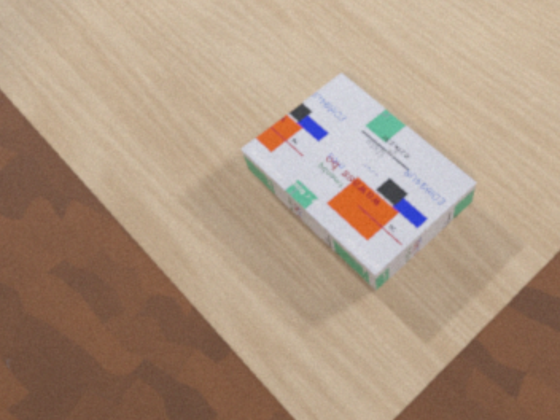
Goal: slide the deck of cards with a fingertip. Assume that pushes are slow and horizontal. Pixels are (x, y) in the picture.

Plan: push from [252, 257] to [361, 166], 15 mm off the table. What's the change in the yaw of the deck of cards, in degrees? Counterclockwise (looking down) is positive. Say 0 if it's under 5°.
0
